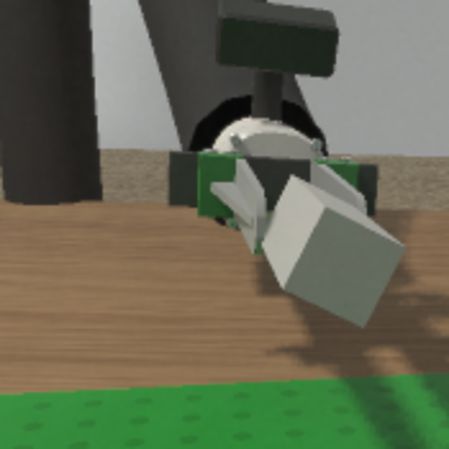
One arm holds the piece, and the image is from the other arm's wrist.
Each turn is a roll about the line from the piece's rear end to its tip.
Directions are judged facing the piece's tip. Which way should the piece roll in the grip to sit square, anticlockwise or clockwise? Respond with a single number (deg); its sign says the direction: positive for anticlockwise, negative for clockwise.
24

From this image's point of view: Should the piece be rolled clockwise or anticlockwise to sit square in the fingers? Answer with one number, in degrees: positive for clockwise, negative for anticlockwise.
-24

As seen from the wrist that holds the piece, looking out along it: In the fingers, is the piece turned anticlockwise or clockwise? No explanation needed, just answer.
Anticlockwise
